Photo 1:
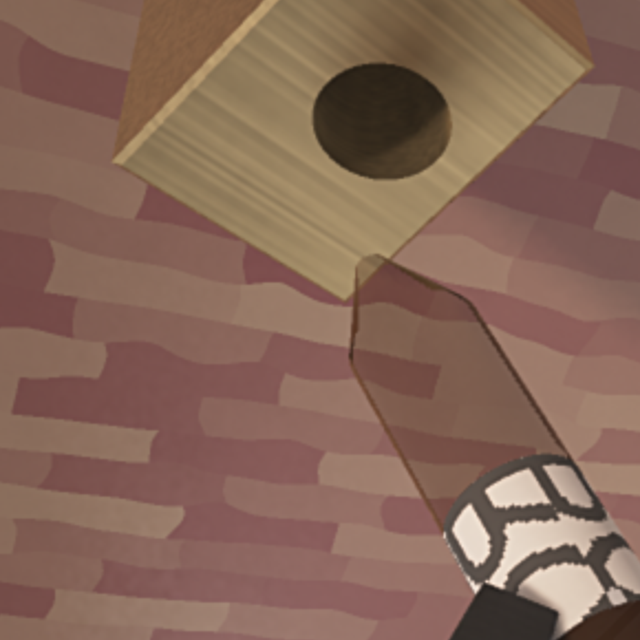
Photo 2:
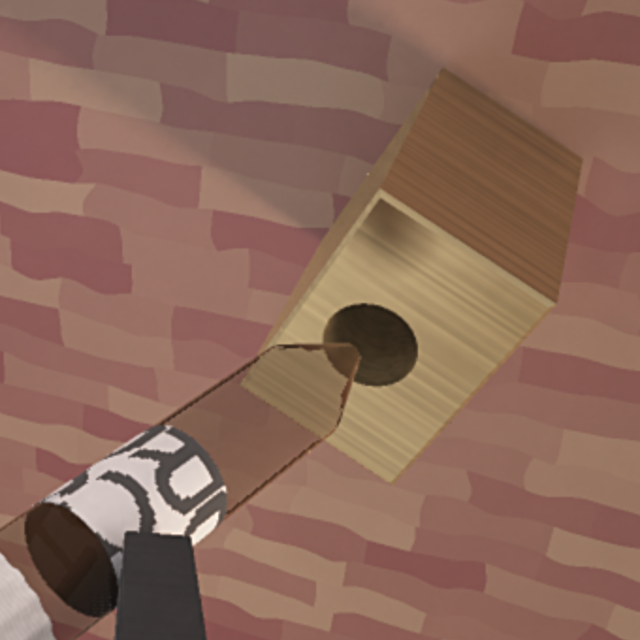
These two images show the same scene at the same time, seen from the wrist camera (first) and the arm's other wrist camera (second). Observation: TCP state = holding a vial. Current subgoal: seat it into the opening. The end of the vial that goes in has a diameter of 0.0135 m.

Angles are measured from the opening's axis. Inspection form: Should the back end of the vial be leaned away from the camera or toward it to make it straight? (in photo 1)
The back end should be leaned 7° toward the camera.

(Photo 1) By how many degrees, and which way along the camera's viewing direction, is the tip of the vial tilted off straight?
7° toward the camera

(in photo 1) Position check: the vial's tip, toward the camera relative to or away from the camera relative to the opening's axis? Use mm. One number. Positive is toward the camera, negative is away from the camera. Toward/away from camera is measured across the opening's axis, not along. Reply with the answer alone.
-8.0

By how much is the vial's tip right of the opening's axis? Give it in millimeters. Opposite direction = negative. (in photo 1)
-2.1

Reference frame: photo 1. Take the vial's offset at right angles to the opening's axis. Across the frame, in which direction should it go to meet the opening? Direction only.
right

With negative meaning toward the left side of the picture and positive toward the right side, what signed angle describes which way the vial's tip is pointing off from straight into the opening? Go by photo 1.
-19°

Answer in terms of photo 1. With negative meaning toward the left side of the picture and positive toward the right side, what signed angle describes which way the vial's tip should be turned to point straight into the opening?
+19°
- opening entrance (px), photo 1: (383,123)
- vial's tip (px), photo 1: (371,266)
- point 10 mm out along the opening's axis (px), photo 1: (386,171)
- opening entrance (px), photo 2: (369,345)
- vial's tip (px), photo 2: (349,354)
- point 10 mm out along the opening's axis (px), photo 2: (354,381)
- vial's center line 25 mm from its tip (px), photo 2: (236,438)
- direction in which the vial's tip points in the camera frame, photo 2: [0.63, -0.37, 0.68]
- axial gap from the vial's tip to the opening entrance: 15.9 mm
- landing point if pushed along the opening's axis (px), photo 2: (374,298)
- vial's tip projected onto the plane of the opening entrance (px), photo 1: (367,186)
